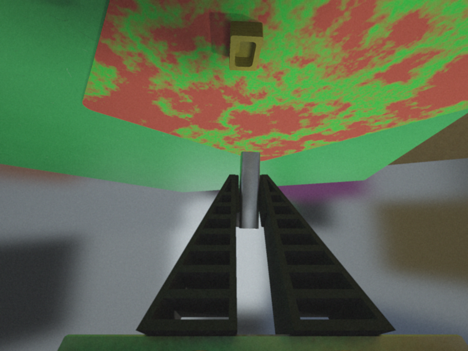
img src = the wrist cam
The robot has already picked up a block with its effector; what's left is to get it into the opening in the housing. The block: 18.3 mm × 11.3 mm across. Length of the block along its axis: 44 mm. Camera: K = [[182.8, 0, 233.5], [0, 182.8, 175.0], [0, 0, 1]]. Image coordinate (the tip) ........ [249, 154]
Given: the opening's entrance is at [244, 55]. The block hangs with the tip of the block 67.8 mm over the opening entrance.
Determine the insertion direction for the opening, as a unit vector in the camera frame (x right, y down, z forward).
[-0.01, -0.98, 0.20]

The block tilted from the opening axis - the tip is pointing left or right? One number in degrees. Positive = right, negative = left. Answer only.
3

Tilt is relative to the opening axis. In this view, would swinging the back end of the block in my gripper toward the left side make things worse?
Yes

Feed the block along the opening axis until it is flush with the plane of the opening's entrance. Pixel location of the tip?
[247, 62]

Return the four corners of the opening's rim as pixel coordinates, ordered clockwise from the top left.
[236, 41], [257, 42], [251, 67], [234, 66]

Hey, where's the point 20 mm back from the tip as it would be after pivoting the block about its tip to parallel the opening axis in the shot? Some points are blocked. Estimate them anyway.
[250, 186]

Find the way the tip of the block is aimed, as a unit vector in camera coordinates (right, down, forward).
[0.04, -0.99, 0.10]

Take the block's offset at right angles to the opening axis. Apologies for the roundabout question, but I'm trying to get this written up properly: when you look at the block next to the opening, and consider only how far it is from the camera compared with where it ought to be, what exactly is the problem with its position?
It's too far from the camera

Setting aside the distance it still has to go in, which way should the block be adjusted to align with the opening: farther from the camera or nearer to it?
Nearer

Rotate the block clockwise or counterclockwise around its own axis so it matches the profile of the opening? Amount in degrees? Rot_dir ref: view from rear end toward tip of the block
4° clockwise

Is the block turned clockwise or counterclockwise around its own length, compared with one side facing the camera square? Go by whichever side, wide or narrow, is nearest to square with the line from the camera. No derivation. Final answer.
Clockwise

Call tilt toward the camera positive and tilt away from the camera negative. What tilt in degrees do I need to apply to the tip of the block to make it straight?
-6°

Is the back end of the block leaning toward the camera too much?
No
